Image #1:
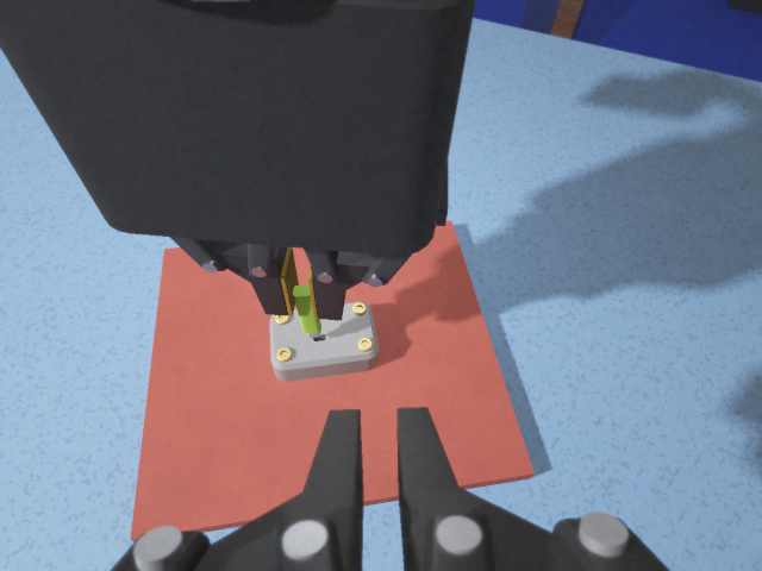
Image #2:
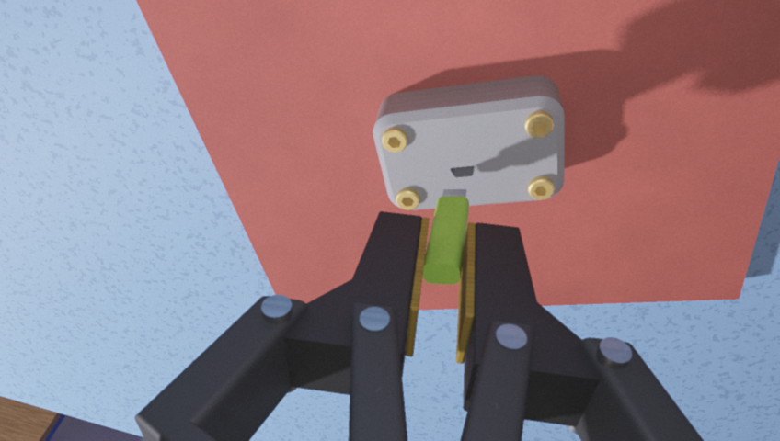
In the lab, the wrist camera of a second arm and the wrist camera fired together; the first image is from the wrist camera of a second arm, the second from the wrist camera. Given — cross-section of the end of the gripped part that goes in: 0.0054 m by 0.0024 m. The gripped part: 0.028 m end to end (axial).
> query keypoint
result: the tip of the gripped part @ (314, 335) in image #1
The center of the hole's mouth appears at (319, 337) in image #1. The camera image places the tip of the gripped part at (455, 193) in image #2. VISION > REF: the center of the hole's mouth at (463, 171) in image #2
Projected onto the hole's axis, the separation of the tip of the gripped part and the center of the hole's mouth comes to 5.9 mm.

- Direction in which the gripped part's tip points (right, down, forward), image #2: [0.19, -0.58, 0.79]
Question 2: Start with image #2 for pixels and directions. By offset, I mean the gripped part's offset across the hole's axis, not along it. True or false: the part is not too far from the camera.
False
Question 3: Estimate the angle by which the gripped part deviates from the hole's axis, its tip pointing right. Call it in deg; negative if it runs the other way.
3.5
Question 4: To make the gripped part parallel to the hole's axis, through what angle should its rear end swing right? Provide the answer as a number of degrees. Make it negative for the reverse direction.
3.5
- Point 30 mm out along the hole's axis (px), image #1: (313, 296)
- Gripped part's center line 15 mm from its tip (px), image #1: (308, 312)
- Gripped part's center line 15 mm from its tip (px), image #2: (448, 232)
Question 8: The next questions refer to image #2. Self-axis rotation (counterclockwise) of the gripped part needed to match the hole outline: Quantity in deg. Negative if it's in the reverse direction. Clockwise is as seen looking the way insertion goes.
3.9
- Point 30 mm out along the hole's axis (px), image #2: (459, 258)
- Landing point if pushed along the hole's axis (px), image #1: (315, 342)
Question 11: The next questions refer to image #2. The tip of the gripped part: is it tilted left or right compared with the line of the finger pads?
Right
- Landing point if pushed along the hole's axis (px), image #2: (456, 178)
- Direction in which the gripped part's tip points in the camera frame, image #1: [0.03, 0.63, 0.78]
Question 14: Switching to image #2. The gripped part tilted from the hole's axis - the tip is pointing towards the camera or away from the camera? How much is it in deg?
3.3° away
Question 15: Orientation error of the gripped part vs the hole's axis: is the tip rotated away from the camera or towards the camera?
Away
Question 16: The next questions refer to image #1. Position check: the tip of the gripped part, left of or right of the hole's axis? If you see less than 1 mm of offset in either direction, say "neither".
Left
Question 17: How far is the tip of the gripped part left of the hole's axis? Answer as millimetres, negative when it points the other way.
2.0
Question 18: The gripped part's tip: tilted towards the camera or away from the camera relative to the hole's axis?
Towards
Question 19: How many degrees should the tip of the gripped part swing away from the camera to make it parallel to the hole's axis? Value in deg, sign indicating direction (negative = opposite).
4.0
